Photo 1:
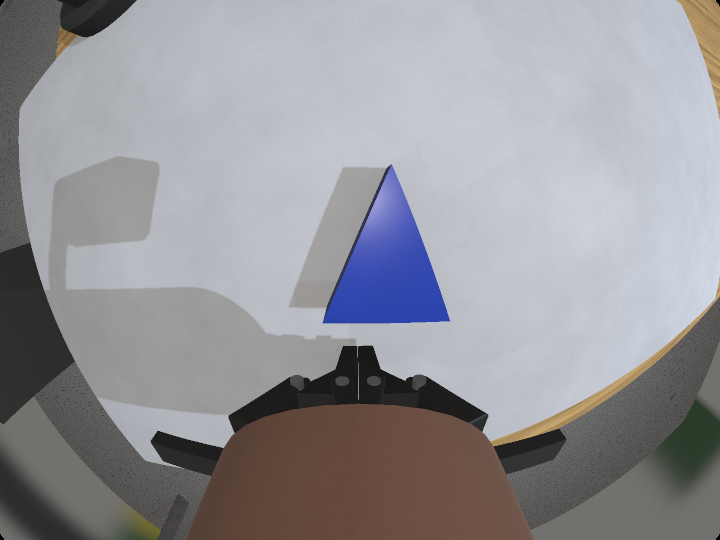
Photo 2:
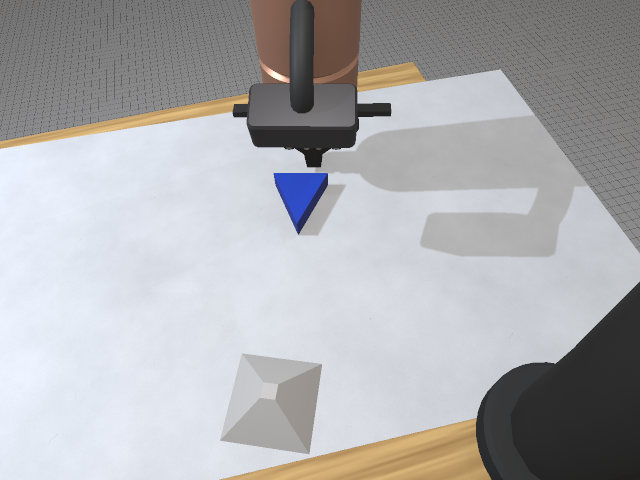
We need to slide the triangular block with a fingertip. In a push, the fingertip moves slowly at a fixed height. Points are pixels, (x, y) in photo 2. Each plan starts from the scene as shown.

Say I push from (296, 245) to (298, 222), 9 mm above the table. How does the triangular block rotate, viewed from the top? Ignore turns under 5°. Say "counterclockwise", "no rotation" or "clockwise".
no rotation

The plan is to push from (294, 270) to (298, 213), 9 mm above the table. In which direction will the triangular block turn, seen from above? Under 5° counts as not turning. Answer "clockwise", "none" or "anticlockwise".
none

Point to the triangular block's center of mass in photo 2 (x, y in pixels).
(300, 195)

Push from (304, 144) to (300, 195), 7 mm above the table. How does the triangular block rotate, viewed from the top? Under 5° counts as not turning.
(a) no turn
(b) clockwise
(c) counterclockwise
a
